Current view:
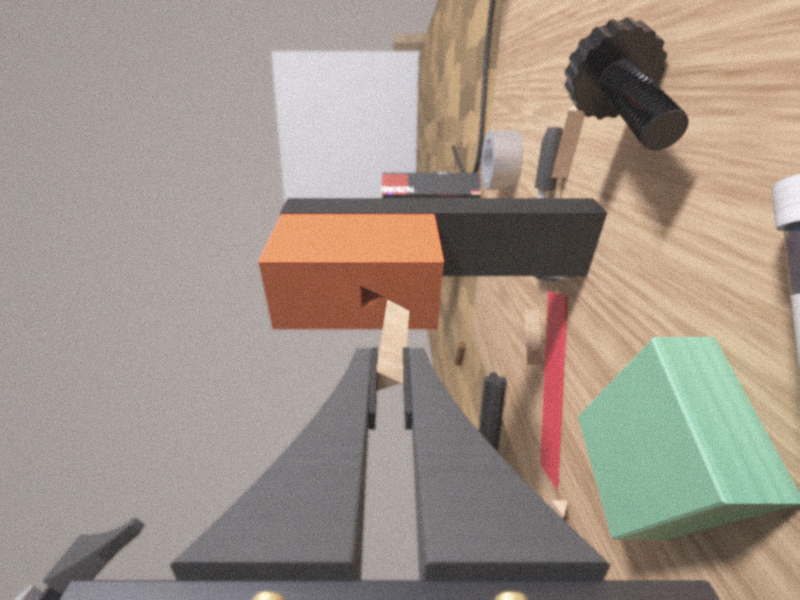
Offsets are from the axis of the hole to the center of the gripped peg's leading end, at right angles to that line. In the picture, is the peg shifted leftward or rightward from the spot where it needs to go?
It's shifted rightward.
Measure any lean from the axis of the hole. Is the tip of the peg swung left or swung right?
It's swung right.
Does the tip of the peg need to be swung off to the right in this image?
No.
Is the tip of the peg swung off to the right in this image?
Yes.
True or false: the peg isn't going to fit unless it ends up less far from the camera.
False
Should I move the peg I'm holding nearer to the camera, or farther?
I should move it farther.
